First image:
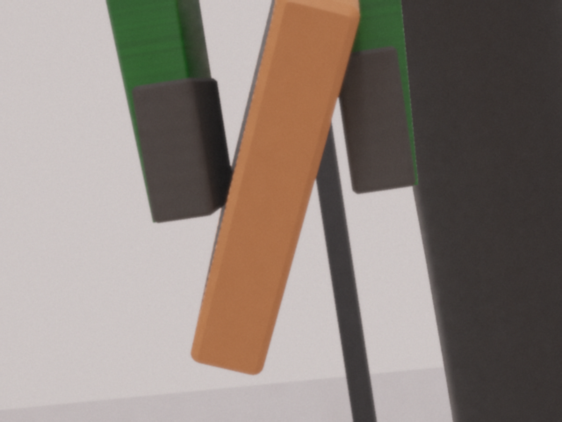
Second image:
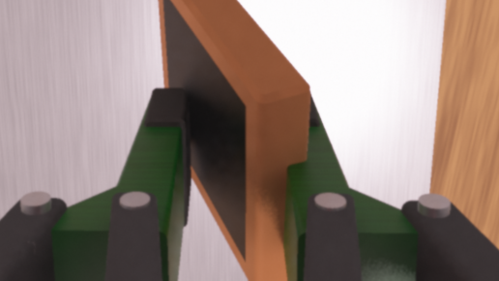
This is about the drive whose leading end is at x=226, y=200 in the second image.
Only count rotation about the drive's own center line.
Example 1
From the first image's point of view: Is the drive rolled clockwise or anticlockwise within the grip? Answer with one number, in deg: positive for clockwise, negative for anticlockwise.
24
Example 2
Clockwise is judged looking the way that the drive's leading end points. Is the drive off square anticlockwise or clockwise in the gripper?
anticlockwise
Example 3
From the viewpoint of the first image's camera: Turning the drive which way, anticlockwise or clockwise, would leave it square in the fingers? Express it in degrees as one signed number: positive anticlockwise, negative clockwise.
24
